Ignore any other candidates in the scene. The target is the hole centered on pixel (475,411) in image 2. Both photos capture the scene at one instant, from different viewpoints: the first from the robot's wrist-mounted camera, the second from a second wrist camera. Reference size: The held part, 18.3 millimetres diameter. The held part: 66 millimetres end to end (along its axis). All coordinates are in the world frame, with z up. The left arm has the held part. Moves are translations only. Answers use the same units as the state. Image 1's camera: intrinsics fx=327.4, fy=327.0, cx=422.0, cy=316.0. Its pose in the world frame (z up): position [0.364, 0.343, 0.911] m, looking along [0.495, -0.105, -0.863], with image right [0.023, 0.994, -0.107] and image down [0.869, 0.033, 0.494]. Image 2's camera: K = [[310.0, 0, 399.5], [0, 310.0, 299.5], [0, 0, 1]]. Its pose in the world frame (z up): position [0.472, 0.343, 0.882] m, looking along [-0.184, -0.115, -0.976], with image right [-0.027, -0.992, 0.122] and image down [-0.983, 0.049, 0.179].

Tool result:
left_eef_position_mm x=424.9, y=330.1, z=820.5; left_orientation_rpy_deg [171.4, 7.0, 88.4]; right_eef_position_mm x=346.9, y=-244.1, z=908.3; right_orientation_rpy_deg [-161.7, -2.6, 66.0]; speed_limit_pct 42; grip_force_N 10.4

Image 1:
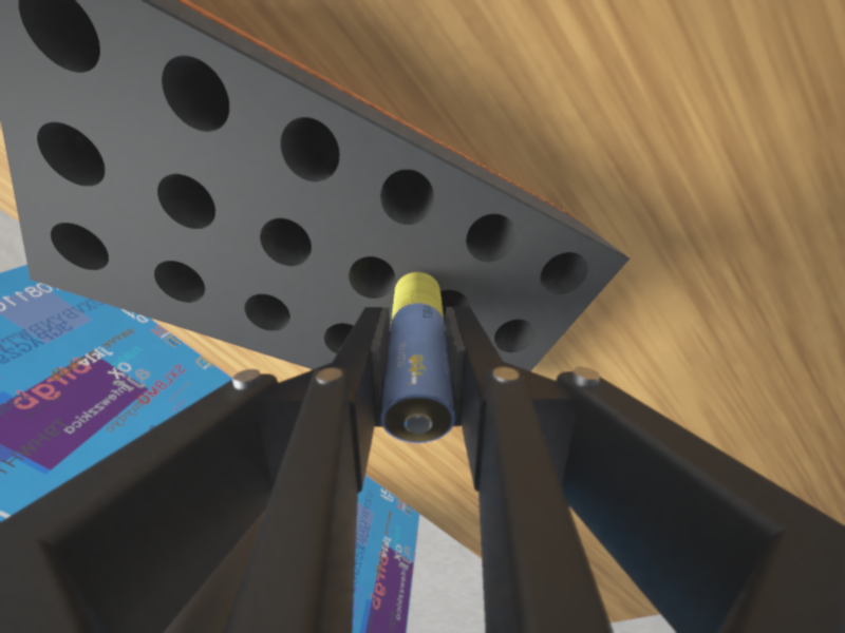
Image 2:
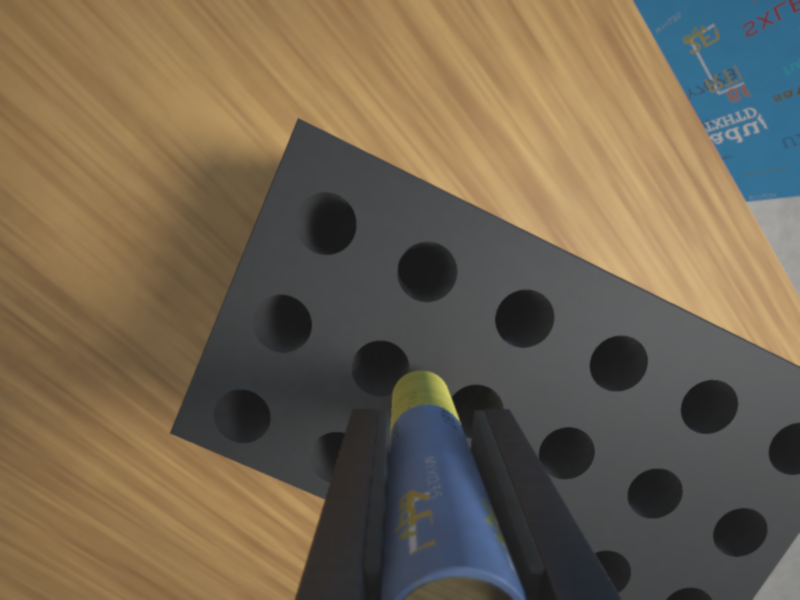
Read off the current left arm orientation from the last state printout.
[171.4, 7.0, 88.4]
